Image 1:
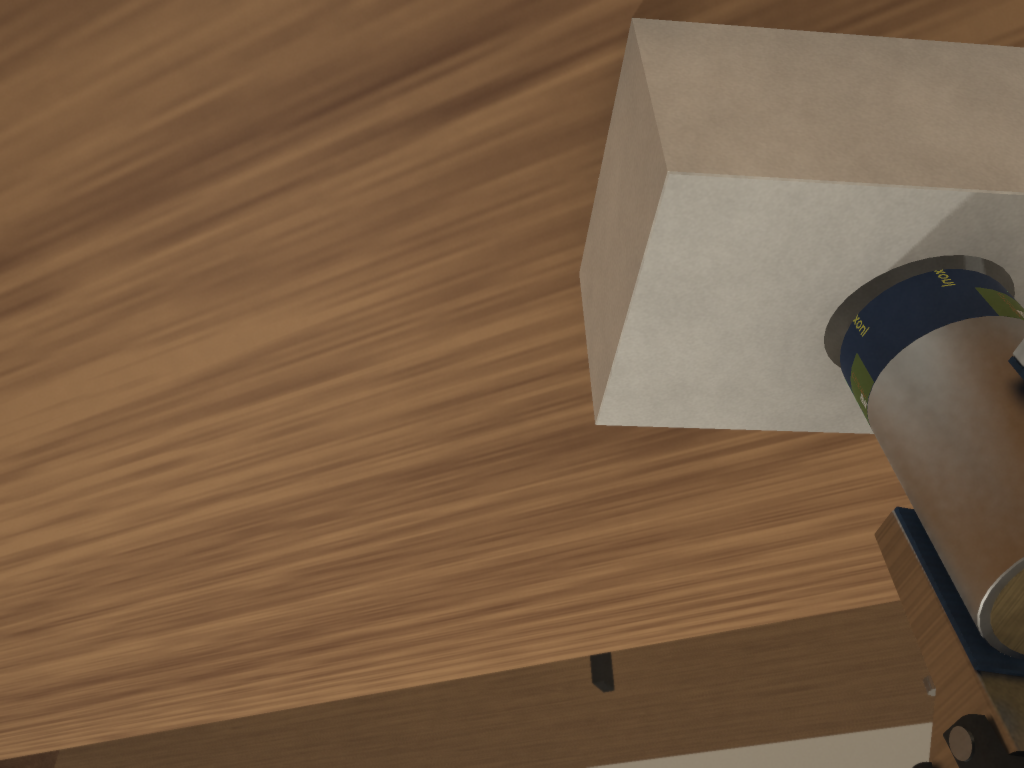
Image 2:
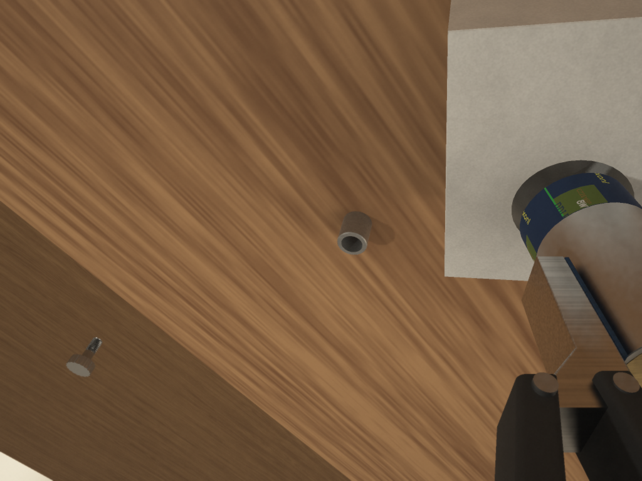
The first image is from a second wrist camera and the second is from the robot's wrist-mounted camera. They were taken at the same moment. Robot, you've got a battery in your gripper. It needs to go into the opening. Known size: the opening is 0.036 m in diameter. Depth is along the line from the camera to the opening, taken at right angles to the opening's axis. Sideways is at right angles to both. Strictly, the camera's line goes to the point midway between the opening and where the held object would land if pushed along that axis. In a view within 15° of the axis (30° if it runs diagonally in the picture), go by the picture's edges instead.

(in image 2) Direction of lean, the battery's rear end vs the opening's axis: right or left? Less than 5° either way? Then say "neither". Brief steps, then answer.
Tip at (572, 217)
30 mm back along its center line: (616, 282)
If it were straight, that would be at (588, 286)
The difference has a component of 28.7 px right
At about 4.17 px/mm, that's 28.7 / 4.17 = 6.9 mm
Its rear end leans asin(6.9 / 30) = 13° that way, so its tip points left
Answer: Right
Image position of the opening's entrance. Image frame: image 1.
(916, 321)
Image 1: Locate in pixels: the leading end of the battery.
(925, 340)
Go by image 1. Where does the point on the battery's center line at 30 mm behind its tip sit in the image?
(997, 443)
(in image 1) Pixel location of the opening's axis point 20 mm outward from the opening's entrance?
(952, 400)
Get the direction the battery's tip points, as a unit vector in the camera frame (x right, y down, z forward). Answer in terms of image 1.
[0.00, -0.62, 0.79]
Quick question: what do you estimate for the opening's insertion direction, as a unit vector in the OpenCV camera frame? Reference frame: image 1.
[-0.02, -0.78, 0.62]
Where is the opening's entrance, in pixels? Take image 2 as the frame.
(570, 207)
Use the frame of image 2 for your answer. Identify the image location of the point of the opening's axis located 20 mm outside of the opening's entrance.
(579, 248)
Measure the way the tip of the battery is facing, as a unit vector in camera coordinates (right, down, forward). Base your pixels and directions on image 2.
[0.00, -0.62, 0.79]
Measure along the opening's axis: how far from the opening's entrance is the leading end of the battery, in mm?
5.1 mm
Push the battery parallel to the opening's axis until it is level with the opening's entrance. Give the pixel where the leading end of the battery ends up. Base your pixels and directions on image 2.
(570, 207)
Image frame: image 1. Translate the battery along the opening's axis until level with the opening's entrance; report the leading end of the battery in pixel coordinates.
(916, 321)
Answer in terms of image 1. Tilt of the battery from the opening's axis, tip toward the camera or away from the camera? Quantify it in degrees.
Away, 12°
